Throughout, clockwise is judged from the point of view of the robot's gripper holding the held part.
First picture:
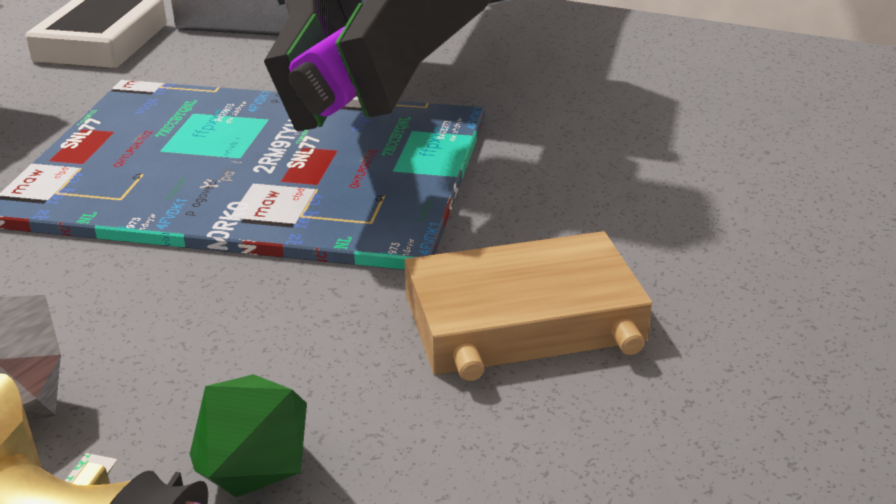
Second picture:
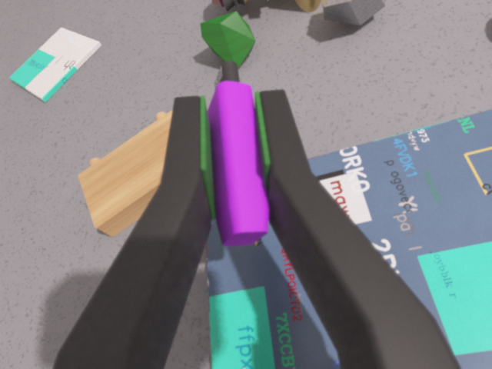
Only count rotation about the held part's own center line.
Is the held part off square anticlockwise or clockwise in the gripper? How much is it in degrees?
18.5 degrees clockwise
